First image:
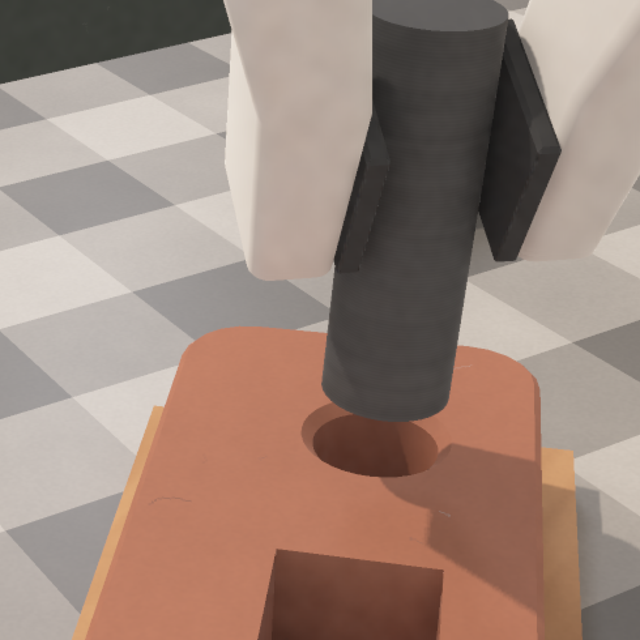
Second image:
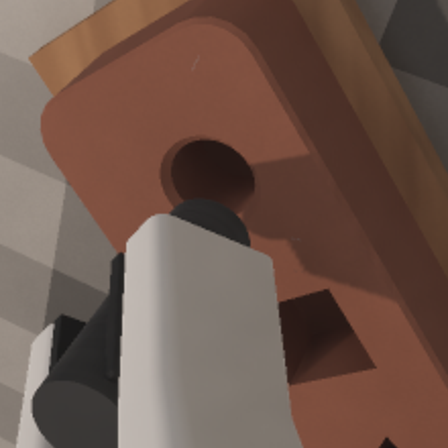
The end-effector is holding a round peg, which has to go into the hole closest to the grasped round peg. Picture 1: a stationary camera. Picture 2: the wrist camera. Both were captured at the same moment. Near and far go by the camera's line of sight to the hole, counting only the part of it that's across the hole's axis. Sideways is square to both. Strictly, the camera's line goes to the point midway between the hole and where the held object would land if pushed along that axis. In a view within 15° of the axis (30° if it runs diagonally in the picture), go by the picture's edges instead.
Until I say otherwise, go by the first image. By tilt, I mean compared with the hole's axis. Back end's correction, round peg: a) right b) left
b
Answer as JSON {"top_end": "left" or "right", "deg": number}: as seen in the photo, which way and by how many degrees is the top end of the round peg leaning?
{"top_end": "right", "deg": 2}
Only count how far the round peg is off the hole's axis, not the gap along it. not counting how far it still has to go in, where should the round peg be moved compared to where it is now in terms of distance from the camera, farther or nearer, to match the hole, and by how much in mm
farther, 5 mm
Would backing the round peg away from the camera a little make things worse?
No
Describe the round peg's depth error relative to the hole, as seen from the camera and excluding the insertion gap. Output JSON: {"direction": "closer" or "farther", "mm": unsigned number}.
{"direction": "closer", "mm": 5}
